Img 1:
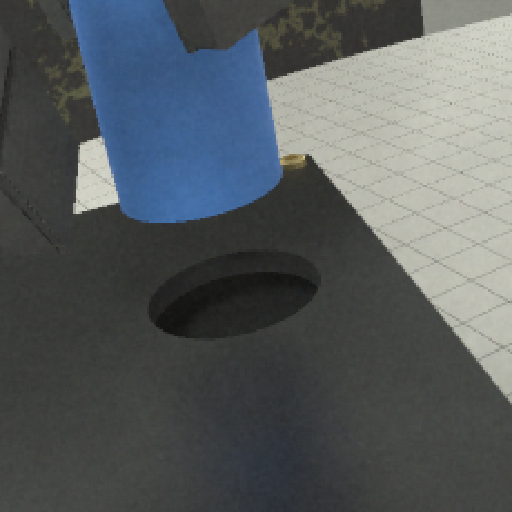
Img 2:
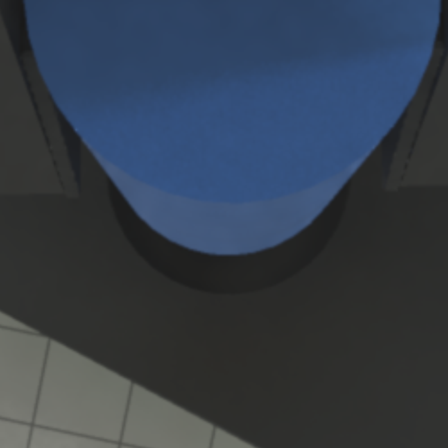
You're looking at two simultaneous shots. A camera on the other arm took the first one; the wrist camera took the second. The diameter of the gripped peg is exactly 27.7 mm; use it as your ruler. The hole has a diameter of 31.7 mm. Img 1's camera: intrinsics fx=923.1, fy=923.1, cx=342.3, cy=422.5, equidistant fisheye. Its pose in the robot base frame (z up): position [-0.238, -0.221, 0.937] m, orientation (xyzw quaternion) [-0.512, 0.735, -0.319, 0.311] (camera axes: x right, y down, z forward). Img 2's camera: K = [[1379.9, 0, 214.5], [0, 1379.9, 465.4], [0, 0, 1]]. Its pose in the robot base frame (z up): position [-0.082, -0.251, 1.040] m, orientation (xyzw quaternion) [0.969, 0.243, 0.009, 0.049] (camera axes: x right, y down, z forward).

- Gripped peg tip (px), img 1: (200, 185)
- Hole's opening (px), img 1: (233, 291)
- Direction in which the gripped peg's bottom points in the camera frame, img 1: [0.13, 0.79, 0.60]
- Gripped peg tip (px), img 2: (228, 131)
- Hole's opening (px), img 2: (228, 170)
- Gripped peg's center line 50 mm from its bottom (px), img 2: (231, 38)
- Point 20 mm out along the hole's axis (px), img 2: (229, 150)
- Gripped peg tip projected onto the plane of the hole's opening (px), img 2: (227, 155)
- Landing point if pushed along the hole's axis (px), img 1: (225, 296)
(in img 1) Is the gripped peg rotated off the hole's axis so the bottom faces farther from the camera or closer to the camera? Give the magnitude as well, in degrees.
0°
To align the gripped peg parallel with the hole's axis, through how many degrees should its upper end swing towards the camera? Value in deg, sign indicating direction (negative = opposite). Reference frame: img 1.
0
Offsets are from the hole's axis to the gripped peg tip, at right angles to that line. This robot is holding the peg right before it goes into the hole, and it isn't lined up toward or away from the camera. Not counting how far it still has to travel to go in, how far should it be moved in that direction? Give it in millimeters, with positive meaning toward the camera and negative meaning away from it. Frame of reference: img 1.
-1 mm
